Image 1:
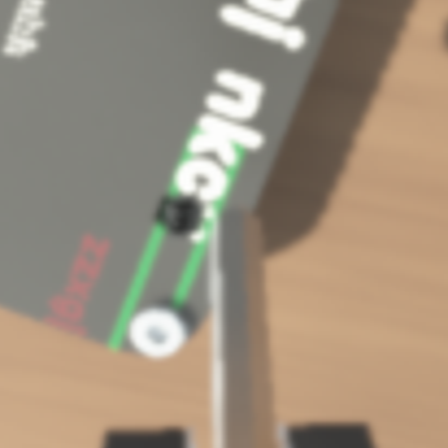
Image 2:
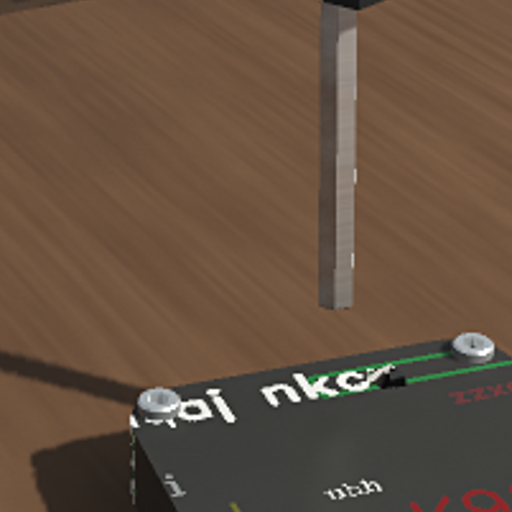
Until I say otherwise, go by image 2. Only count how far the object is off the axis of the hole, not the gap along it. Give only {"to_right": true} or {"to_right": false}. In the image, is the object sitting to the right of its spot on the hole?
{"to_right": false}
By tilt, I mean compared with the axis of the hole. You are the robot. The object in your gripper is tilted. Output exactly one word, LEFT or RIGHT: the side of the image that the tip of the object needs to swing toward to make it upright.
LEFT
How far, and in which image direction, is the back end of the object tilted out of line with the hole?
2° to the left
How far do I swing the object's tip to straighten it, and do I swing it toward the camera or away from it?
6°, away from the camera
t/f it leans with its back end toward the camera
false
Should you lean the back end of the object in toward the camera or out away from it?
toward
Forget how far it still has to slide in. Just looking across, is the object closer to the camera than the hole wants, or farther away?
farther away
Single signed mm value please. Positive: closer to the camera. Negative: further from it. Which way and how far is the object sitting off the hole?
-2.4
